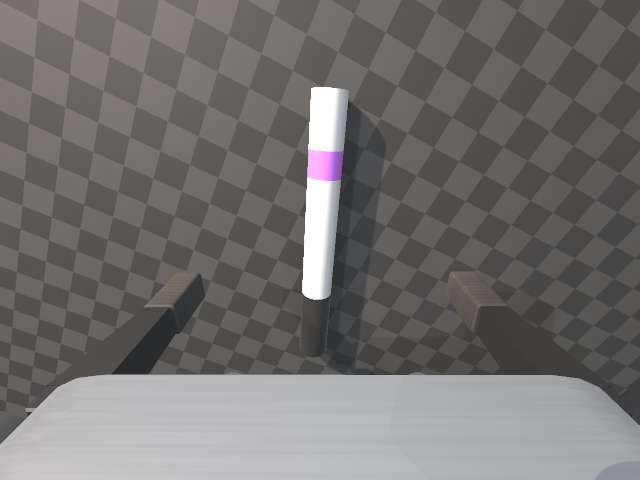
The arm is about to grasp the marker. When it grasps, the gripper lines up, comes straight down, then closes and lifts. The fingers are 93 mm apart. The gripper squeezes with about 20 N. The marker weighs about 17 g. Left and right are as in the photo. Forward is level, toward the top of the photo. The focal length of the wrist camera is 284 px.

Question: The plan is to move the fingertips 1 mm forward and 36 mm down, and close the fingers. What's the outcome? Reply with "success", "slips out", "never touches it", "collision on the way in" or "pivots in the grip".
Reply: slips out
